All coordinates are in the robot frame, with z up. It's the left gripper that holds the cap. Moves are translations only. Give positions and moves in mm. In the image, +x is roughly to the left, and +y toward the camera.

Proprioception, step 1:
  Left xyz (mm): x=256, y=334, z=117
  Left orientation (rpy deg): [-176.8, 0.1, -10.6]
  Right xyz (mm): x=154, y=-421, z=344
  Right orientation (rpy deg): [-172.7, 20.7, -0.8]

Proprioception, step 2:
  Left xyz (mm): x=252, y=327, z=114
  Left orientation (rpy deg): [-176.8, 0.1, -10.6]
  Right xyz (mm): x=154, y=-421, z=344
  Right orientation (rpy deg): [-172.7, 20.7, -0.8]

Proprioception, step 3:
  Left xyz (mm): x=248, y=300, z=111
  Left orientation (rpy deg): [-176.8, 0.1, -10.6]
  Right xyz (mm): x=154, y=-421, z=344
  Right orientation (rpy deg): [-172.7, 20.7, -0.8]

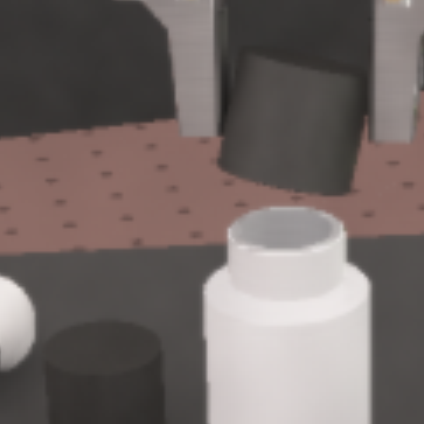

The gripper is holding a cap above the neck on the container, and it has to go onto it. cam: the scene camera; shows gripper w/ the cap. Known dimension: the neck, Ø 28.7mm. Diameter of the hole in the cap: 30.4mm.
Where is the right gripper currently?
x=154, y=-421, z=344

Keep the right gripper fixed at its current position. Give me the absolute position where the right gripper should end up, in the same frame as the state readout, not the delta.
x=154, y=-421, z=344
